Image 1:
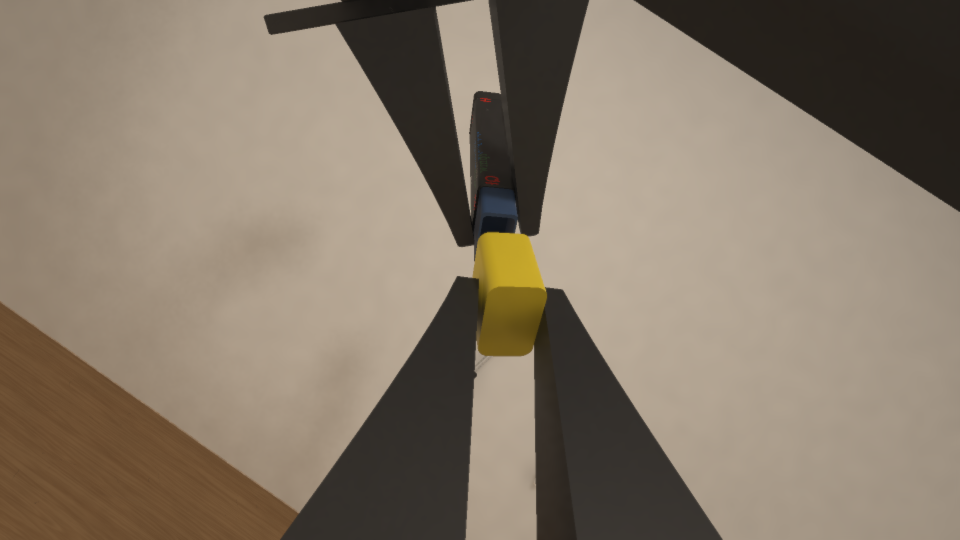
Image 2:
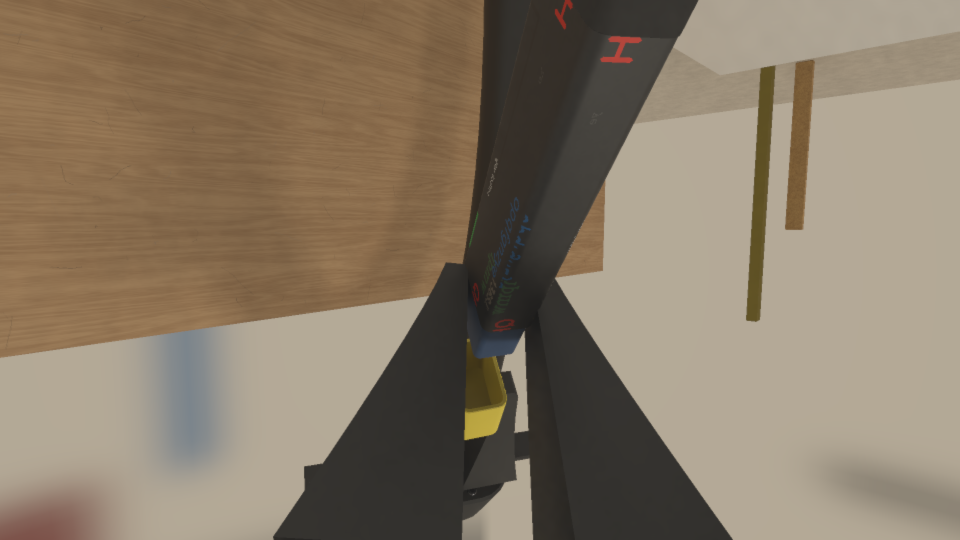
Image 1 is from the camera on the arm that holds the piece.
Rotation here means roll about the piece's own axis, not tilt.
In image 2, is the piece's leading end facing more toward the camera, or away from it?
Toward
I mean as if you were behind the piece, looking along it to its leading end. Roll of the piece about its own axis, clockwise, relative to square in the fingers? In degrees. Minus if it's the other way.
0
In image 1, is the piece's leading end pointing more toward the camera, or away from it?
Away
